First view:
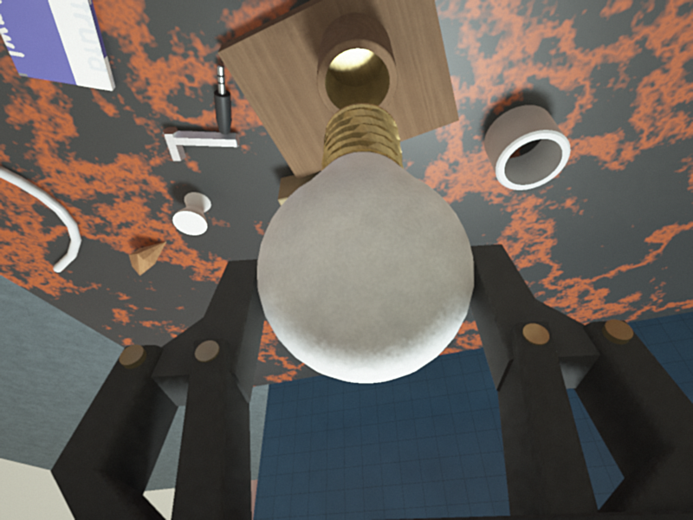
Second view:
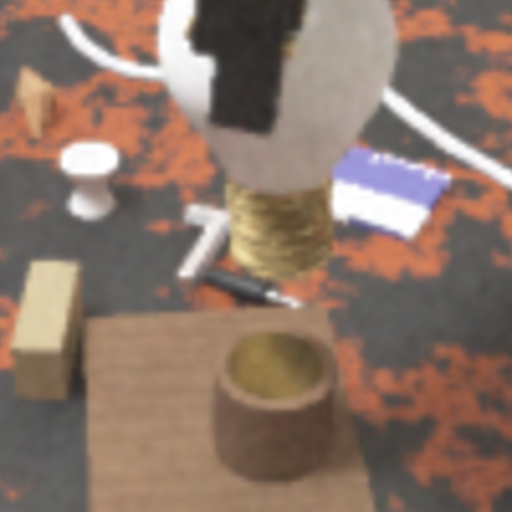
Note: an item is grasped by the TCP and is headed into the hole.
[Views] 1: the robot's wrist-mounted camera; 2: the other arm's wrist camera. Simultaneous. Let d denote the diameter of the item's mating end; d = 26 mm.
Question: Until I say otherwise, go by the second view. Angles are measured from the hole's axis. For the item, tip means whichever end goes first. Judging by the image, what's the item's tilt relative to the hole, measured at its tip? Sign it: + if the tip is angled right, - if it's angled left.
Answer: 3°
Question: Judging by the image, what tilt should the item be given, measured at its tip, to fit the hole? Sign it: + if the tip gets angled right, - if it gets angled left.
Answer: -3°
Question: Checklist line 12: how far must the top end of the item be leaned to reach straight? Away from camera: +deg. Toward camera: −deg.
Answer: -2°
